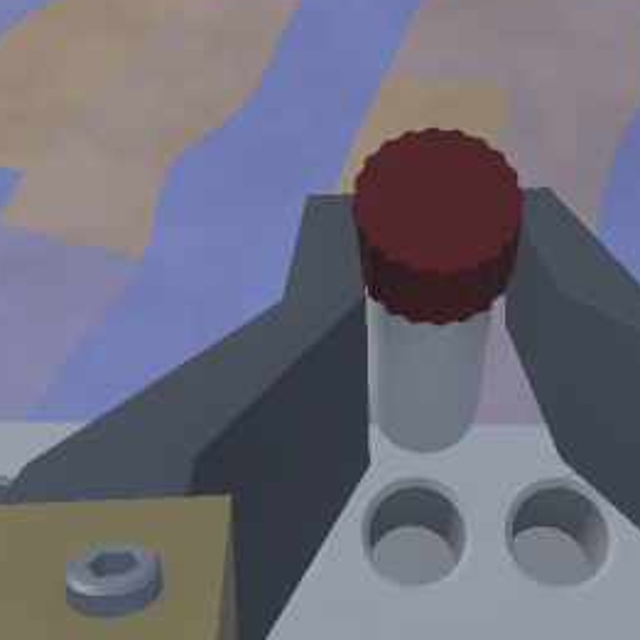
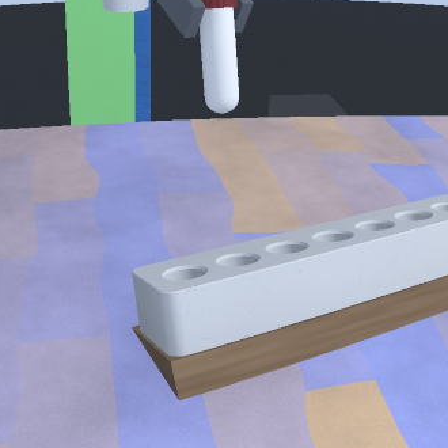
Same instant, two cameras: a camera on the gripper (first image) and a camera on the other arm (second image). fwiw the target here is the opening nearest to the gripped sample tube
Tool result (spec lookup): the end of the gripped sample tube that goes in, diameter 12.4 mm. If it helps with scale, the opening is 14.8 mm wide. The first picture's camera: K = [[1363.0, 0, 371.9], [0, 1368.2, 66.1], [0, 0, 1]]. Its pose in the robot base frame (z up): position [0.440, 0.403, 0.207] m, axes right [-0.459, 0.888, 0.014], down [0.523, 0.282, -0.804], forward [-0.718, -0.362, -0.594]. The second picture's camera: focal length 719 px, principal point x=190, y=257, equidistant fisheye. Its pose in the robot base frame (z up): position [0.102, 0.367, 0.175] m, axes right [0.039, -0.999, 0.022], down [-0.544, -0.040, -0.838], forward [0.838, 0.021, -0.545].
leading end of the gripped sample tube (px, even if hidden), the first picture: x=422, y=419
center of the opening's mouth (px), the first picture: x=417, y=532
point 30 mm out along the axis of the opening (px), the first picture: x=426, y=463
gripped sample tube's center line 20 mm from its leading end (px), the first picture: x=428, y=339
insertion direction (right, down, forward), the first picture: [-0.01, 0.58, 0.81]
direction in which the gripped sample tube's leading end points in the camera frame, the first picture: [0.00, 0.62, 0.78]
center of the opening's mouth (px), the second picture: x=237, y=259
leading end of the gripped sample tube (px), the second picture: x=223, y=112
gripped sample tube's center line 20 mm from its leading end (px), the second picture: x=219, y=57
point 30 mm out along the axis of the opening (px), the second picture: x=229, y=180
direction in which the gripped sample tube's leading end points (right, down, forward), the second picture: [0.08, 0.94, 0.33]
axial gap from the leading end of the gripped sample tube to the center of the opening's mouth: 54.3 mm
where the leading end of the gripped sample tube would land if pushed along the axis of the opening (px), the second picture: x=237, y=256
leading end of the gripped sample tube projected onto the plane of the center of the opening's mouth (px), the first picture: x=406, y=555

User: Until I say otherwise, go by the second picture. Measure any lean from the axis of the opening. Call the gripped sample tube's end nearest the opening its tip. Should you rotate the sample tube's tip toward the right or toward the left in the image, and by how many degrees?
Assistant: Toward the right, 2°

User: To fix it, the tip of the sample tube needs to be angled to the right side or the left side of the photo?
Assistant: It needs to be angled to the right side.

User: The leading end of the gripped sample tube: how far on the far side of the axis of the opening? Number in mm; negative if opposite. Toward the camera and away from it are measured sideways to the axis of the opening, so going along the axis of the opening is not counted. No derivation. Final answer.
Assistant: 3.7

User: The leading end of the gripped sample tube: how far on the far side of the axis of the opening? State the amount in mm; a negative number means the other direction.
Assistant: 3.7

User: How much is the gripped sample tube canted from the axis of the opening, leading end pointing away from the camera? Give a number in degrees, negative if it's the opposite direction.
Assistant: 2

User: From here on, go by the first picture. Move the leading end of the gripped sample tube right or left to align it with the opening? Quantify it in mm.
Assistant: 1.2 mm right

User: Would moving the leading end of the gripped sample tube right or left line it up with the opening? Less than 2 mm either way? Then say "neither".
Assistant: neither
